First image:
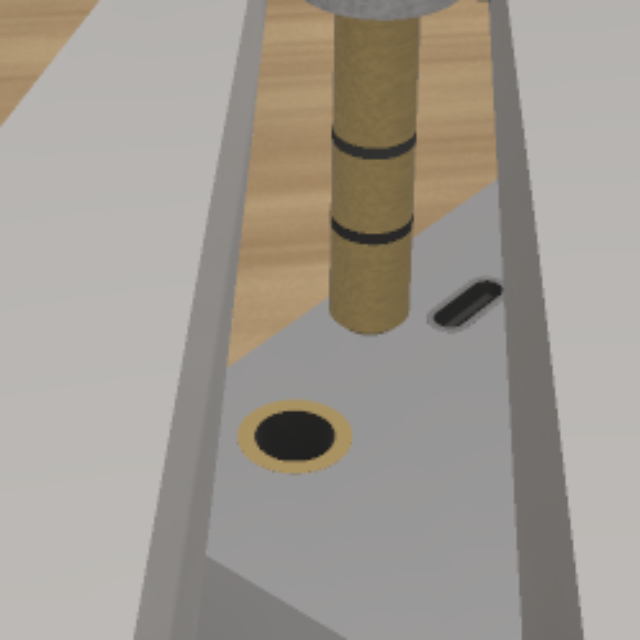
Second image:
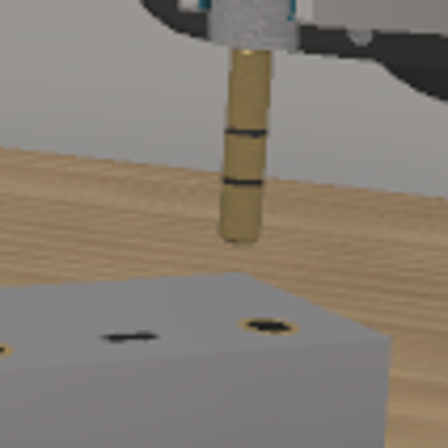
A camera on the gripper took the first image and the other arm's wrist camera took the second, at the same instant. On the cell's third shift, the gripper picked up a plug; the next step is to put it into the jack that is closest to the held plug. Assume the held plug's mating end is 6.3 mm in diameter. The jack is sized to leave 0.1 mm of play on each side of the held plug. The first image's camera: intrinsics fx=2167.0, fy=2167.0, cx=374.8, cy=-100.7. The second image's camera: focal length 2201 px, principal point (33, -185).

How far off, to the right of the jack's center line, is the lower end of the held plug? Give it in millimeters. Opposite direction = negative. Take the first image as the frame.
+6
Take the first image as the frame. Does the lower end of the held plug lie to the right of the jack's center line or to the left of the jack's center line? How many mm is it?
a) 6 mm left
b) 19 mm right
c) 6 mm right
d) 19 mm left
c
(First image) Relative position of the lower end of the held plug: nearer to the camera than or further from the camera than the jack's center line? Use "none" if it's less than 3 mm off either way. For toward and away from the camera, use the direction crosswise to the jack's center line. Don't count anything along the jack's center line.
none
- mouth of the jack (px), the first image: (295, 436)
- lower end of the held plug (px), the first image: (368, 318)
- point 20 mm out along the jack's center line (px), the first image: (297, 227)
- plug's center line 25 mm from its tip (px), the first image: (377, 38)
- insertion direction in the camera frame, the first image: [-0.03, 0.91, 0.41]
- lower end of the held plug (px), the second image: (238, 241)
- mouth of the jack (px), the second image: (268, 326)
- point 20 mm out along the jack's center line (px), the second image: (278, 194)
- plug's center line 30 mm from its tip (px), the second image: (252, 44)
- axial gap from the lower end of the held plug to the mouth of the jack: 12 mm
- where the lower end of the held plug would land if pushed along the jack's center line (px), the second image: (233, 319)
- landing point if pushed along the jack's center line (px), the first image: (365, 440)
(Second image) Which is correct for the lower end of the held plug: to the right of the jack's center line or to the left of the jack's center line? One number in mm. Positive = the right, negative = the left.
-5
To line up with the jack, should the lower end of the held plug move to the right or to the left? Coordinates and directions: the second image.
right
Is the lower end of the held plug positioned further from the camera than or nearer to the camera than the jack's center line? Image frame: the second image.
further
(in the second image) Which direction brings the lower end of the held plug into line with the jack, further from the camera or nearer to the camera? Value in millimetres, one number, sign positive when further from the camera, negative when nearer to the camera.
-2
